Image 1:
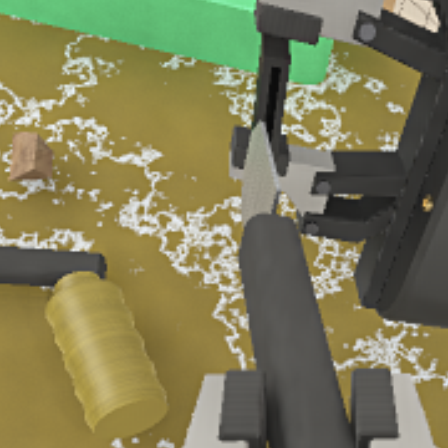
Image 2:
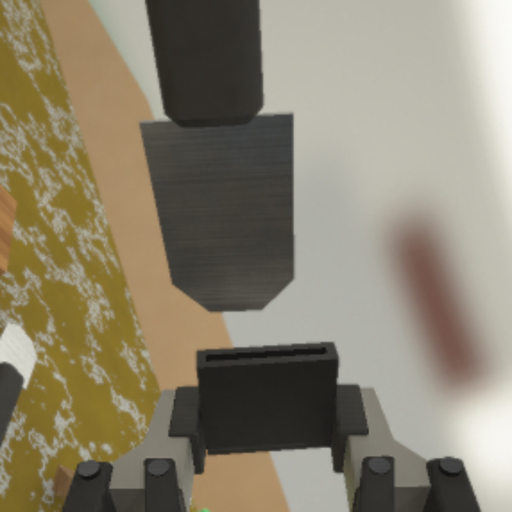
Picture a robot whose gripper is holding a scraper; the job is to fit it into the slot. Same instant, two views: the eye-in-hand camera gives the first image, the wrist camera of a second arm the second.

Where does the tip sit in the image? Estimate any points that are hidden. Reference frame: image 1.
(248, 152)
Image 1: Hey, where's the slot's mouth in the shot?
(269, 118)
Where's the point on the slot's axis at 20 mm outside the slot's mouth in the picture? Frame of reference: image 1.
(270, 152)
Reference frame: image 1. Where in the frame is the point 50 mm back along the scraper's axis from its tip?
(272, 264)
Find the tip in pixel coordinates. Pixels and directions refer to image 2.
(236, 310)
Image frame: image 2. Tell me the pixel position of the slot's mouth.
(266, 354)
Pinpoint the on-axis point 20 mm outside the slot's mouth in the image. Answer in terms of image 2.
(265, 272)
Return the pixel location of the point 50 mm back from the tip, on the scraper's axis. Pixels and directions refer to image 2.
(208, 47)
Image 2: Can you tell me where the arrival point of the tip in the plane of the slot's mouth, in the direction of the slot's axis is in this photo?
(237, 343)
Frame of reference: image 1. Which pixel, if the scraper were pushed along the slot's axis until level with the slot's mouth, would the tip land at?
(248, 138)
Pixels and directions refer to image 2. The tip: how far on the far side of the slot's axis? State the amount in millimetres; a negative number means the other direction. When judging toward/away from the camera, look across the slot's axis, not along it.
5
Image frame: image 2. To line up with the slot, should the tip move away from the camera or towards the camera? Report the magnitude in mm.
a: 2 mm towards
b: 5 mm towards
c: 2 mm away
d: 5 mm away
b
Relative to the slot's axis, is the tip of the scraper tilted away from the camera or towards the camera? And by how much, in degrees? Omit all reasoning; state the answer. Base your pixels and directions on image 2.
Away, 7°
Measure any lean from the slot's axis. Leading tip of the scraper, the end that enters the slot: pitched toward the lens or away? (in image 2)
Away
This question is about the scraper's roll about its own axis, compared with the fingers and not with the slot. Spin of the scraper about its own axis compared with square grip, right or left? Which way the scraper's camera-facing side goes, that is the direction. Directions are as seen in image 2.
Left
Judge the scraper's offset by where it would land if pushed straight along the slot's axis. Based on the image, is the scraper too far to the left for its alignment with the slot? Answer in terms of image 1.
Yes
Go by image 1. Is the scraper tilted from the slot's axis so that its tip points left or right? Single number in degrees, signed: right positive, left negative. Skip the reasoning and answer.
-7
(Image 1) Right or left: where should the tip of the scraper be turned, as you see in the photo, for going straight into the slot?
right
